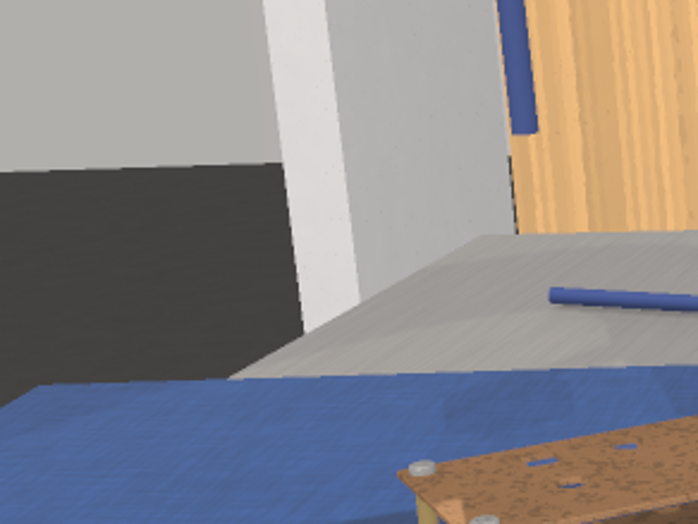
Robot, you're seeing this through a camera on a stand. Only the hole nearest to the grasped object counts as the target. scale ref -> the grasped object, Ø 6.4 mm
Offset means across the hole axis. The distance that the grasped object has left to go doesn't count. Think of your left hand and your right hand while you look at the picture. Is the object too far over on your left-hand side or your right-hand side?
It's too far over on the left-hand side.
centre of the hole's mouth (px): (572, 482)
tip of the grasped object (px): (525, 133)
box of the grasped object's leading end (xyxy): [511, 130, 539, 135]
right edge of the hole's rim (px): (588, 480)
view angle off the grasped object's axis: 81°
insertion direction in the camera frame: [0.08, 0.96, 0.25]
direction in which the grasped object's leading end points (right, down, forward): [0.09, 0.96, 0.27]
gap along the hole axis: 0.0860 m
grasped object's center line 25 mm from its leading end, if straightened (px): (514, 24)
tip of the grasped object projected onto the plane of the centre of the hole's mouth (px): (560, 486)
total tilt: 1°
